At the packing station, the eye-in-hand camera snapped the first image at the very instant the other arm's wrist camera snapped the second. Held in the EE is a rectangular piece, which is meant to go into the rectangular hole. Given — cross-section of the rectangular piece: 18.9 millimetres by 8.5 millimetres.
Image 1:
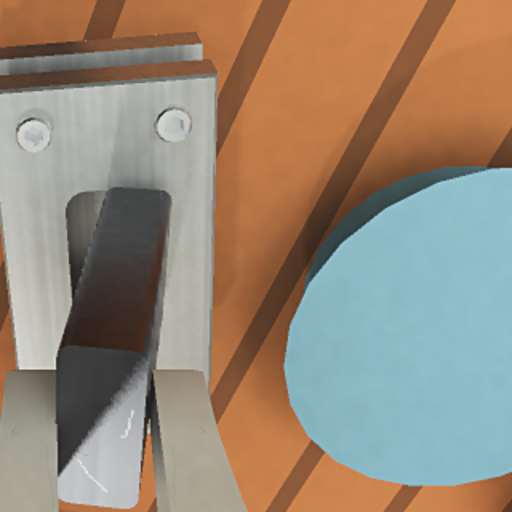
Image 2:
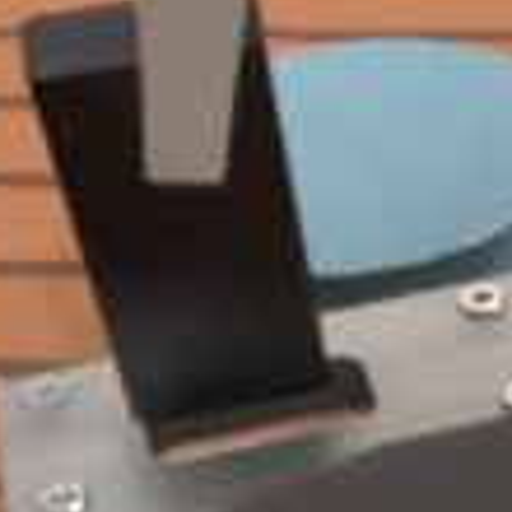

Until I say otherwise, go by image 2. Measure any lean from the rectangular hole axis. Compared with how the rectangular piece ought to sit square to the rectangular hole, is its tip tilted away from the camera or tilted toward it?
Away from the camera

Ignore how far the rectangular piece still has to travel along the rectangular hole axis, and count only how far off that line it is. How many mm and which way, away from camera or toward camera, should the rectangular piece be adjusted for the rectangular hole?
3 mm toward the camera.

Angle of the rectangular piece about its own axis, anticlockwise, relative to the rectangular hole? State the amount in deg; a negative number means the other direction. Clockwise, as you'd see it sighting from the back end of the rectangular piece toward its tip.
-5

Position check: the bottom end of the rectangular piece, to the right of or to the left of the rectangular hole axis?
Left

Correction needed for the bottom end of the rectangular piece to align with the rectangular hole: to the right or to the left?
Right

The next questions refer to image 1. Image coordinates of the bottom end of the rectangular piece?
[134, 256]

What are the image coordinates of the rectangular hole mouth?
[110, 264]

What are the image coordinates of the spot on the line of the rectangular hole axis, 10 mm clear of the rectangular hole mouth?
[115, 301]

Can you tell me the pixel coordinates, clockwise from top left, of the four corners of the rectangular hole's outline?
[64, 193], [151, 186], [153, 330], [74, 335]

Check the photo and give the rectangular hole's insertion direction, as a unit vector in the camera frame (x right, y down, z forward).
[0.00, -0.55, 0.83]

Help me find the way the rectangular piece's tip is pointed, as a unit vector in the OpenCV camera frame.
[0.17, -0.53, 0.83]

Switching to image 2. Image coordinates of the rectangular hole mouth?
[259, 407]

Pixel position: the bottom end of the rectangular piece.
[228, 375]

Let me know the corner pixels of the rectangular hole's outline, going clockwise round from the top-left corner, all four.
[138, 399], [359, 351], [383, 416], [152, 467]

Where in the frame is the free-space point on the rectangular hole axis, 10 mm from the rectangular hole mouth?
[240, 319]

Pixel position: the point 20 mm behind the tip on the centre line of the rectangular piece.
[187, 213]

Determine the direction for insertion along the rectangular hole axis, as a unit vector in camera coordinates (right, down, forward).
[0.06, 0.75, 0.66]

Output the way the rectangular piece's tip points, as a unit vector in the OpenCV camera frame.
[0.03, 0.63, 0.77]

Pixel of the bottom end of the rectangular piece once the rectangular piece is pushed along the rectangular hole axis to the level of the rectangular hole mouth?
[232, 394]

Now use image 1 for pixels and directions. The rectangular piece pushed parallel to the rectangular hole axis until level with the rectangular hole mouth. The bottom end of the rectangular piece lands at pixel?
[133, 249]

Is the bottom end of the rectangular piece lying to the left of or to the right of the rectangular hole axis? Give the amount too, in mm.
Right, 3 mm
